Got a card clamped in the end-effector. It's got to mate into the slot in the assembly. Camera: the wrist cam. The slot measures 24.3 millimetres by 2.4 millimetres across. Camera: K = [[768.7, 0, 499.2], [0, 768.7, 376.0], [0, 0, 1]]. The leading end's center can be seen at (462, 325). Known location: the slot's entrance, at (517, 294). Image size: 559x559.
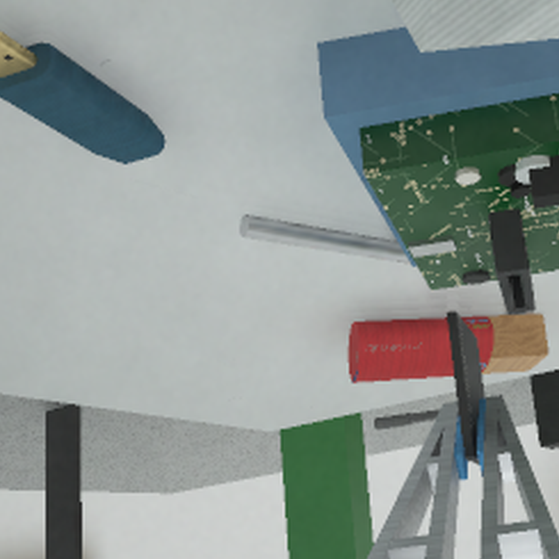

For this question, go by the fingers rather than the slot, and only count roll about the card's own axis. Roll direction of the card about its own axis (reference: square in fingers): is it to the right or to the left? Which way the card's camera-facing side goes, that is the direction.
left
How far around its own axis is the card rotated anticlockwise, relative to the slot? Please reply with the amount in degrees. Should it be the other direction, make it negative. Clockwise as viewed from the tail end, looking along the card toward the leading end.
4
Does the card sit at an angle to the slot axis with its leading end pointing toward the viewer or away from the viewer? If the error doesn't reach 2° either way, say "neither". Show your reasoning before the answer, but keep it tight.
If it were straight, the card would be seen about 73° from end-on
It's seen about 73° from end-on
Its tail end leans 73 - 73 = 0°
So: neither
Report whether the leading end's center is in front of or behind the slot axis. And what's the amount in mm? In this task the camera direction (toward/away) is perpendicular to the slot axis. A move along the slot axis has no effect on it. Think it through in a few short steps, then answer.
Leading end at (462, 325), slot at (517, 294)
Gap along the axis ≈ 3.5 mm
Pushed straight in, it lands at (461, 311)
Its miss has a component of 9.2 px away from the viewer
Scale that way ≈ 1.38 px/mm
Offset = 9.2 / 1.38 = 6.7 mm
So: behind, 6.7 mm
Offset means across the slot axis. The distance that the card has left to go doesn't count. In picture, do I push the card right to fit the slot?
Yes
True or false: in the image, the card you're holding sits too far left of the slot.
True
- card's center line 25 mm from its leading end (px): (476, 432)
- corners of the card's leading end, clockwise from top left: (446, 312), (455, 310), (477, 337), (468, 339)
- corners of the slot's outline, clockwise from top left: (507, 277), (519, 275), (526, 309), (516, 311)
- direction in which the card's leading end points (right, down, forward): [-0.13, -0.97, 0.22]
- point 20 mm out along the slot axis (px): (530, 381)
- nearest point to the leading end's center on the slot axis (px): (519, 309)
